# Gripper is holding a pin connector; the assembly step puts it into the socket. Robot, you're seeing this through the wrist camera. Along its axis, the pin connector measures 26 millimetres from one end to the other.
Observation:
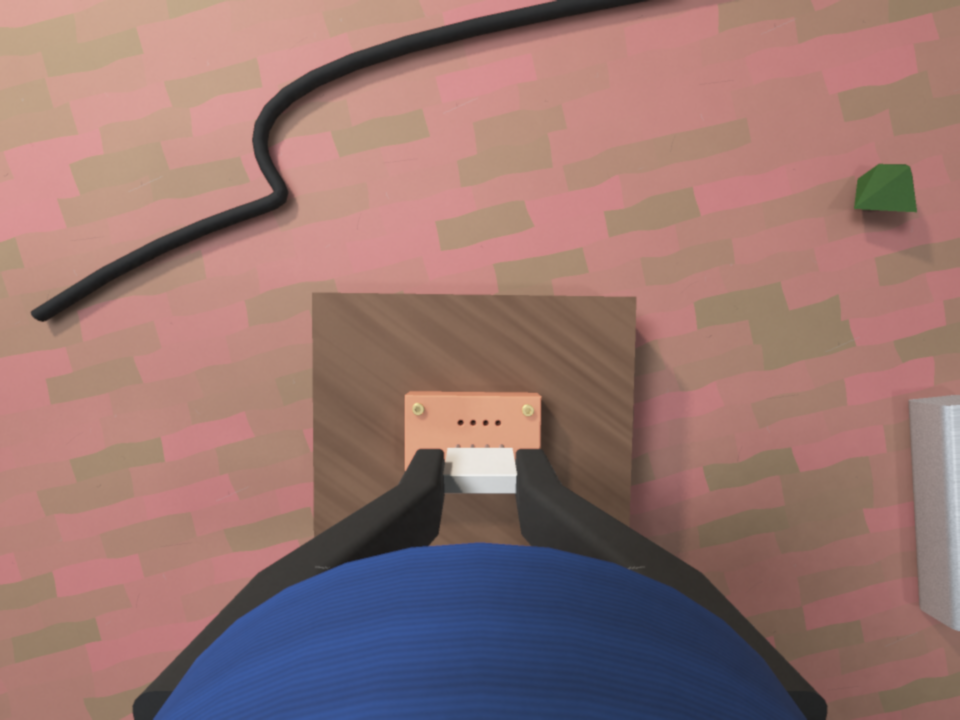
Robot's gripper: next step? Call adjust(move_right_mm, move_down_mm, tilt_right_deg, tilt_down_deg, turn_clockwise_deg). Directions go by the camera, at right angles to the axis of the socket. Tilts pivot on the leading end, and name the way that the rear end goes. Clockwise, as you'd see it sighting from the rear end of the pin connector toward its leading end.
adjust(0.0, -3.4, 0, -10, 1)
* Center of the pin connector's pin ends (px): (479, 446)
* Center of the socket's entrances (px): (479, 423)
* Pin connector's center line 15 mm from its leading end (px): (479, 466)
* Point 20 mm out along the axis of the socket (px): (479, 434)
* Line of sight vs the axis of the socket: 11 degrees
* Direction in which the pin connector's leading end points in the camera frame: [0.00, -0.22, 0.97]
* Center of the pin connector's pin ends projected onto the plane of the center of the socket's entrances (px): (479, 431)
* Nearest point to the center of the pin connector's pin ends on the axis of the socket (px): (479, 437)
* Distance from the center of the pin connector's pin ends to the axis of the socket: 3.4 mm
